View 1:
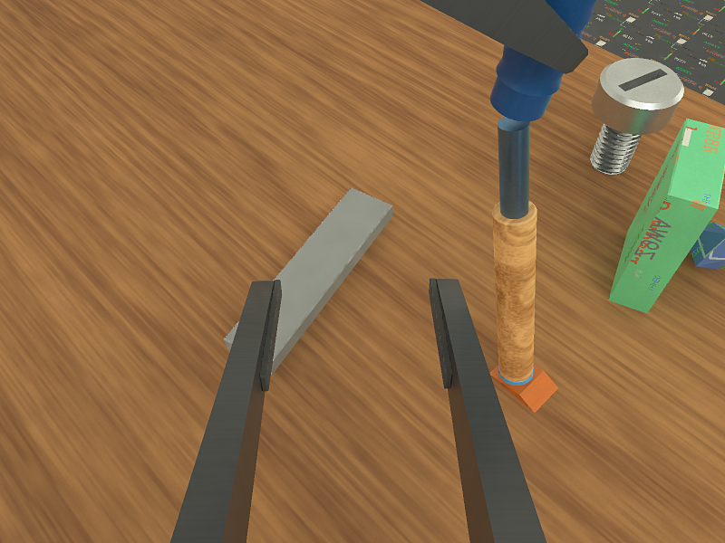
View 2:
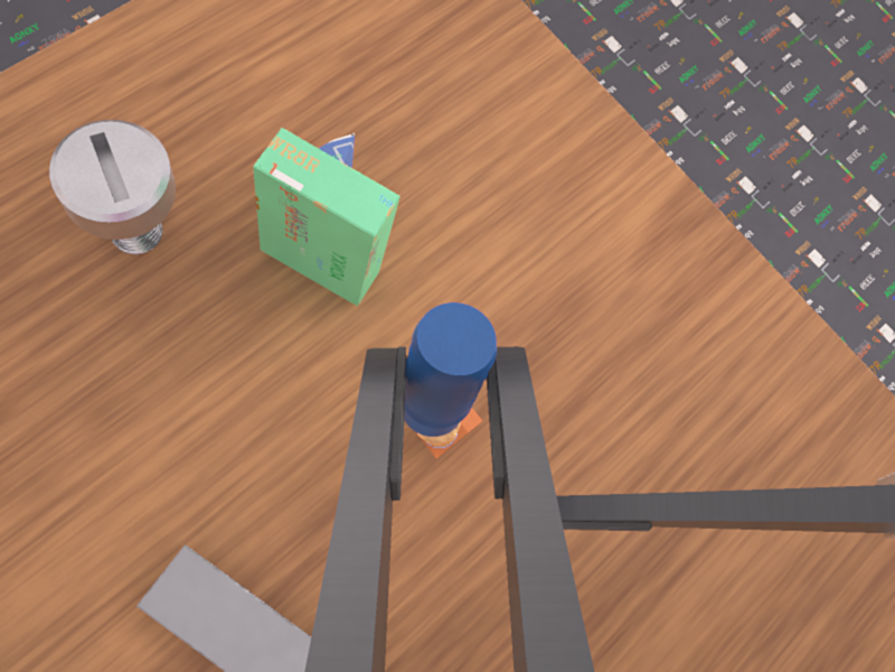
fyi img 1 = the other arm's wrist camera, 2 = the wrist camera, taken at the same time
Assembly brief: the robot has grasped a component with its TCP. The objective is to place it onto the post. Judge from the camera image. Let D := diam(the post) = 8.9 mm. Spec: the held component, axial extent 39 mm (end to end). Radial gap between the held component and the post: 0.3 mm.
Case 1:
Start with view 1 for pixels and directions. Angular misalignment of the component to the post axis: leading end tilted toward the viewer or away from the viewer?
away
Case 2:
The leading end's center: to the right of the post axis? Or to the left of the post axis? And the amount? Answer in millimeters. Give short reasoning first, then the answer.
Leading end at (517, 104), post at (513, 122)
Gap along the axis ≈ 5.2 mm
Pushed straight on, it lands at (517, 120)
Its miss has a component of 3.5 px to the right
Scale that way ≈ 3.65 px/mm
Offset = 3.5 / 3.65 = 1.0 mm
Answer: right, 1.0 mm
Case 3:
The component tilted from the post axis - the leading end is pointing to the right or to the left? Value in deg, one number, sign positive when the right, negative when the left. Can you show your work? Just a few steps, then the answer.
Leading end at (517, 104)
20 mm back along its center line: (542, 39)
If it were straight, that would be at (516, 34)
The difference has a component of 26.2 px to the right
At about 4.11 px/mm, that's 26.2 / 4.11 = 6.4 mm
Its back end leans asin(6.4 / 20) = 19° that way, so its leading end points to the left
Answer: -19
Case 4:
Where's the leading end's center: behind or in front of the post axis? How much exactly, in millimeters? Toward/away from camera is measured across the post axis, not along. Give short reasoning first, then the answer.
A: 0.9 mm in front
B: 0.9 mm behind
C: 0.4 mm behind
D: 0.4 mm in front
Leading end at (517, 104), post at (513, 122)
Gap along the axis ≈ 5.2 mm
Pushed straight on, it lands at (517, 120)
Its miss has a component of 1.8 px away from the viewer
Scale that way ≈ 1.92 px/mm
Offset = 1.8 / 1.92 = 0.9 mm
Answer: B
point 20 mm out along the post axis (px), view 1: (513, 56)
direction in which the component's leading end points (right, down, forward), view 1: [-0.13, 0.61, 0.78]
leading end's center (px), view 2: (432, 406)
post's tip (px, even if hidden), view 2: (435, 412)
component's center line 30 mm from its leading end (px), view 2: (450, 355)
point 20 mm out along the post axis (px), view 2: (433, 407)
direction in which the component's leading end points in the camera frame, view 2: [-0.15, 0.43, 0.89]
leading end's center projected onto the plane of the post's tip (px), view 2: (432, 407)
